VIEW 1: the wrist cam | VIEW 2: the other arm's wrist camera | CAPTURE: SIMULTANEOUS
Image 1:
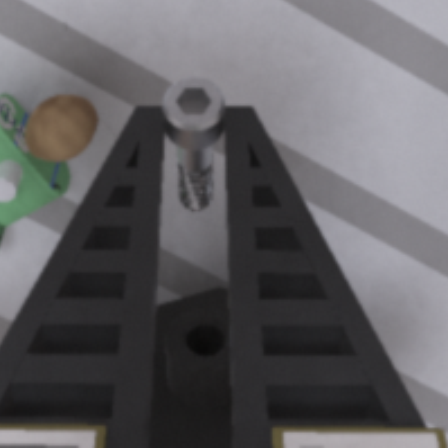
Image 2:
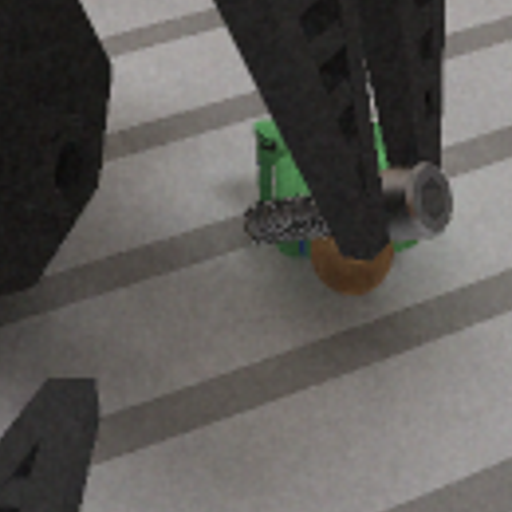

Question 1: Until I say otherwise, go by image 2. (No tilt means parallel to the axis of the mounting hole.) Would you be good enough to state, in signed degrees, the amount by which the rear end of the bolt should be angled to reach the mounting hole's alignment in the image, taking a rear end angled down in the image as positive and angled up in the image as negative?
+18°

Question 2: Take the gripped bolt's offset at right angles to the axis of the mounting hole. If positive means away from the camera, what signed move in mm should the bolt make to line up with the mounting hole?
-1.4 mm

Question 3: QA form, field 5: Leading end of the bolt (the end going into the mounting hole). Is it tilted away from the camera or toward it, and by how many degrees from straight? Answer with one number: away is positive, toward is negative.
17°

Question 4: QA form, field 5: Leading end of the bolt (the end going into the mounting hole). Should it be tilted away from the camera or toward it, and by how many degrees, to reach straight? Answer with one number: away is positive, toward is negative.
-17°
